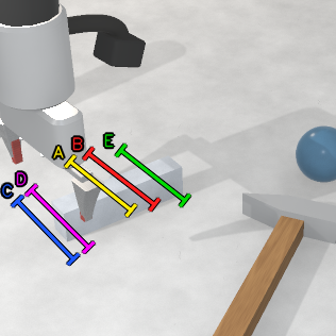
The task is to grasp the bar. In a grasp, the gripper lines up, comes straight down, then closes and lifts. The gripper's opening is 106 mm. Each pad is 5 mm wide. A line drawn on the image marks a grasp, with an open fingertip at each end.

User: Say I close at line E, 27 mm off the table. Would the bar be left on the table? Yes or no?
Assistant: No
